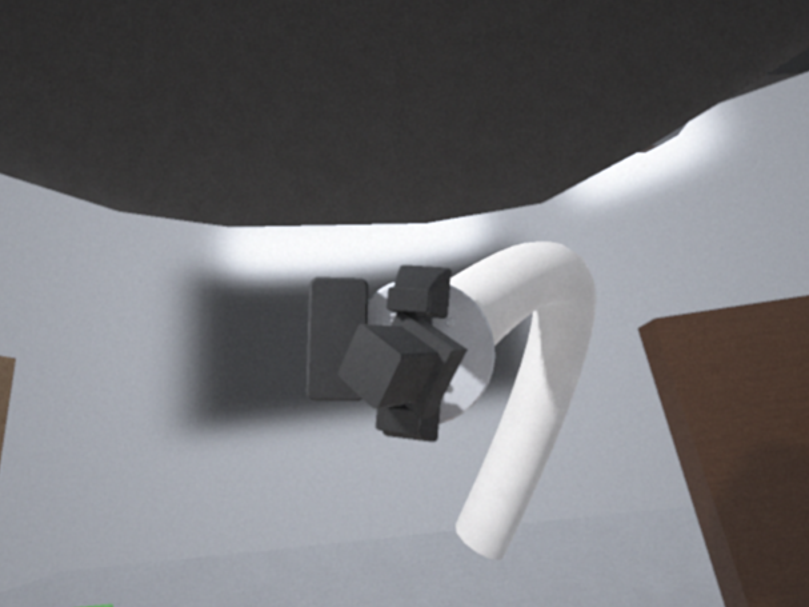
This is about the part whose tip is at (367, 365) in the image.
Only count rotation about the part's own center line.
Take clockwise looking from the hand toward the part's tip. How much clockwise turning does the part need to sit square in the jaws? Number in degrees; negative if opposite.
26
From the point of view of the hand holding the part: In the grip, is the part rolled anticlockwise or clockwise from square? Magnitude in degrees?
Anticlockwise, 26 degrees
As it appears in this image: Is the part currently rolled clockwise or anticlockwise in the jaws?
Clockwise
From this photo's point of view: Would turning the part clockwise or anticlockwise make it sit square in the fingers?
Anticlockwise
